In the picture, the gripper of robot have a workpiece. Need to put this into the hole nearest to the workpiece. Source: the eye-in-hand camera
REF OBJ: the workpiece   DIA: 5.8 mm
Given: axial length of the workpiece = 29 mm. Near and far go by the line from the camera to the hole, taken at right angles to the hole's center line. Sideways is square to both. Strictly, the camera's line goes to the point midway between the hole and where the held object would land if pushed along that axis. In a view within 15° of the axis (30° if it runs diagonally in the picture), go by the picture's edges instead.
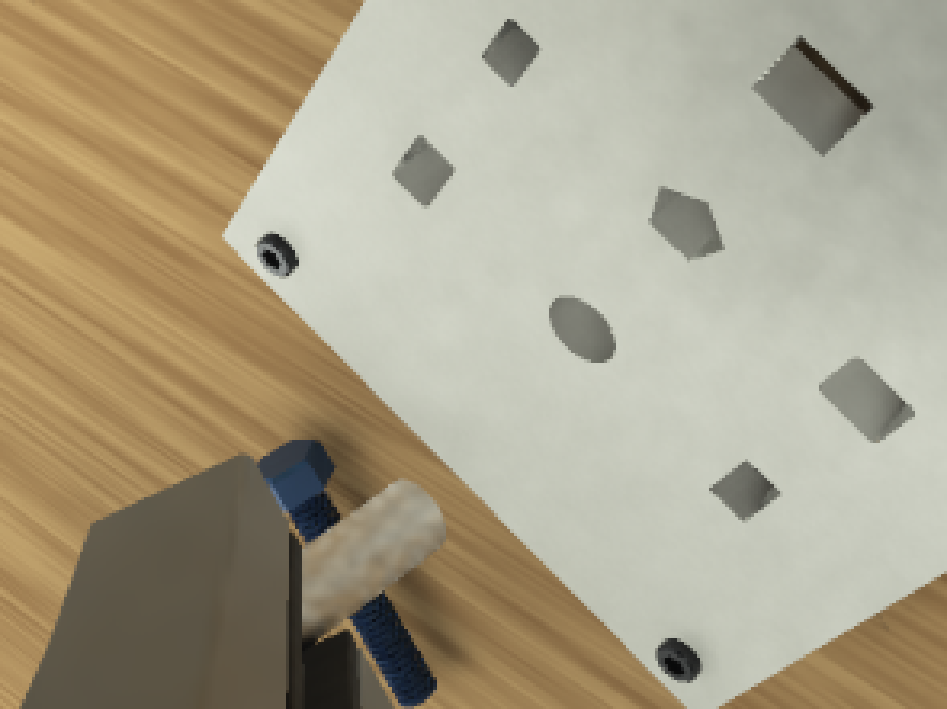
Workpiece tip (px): (416, 515)
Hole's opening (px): (582, 329)
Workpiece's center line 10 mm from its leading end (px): (321, 585)
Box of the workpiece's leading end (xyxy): [388, 480, 446, 549]
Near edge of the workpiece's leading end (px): (433, 499)
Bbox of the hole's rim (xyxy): [549, 296, 615, 362]
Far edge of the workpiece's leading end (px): (401, 530)
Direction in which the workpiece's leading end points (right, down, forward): [0.67, -0.39, 0.63]
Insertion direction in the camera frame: [0.61, -0.53, 0.59]
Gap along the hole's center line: 22.4 mm
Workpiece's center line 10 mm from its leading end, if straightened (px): (329, 603)
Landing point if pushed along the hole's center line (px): (590, 339)
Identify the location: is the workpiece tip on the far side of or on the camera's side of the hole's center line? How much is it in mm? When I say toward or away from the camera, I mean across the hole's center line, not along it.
Far side, 0.2 mm
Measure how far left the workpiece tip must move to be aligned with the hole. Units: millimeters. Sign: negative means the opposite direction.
1.0
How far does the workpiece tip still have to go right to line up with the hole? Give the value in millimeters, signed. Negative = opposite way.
-1.0
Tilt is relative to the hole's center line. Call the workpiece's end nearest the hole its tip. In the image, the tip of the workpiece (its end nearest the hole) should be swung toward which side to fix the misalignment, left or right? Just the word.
left
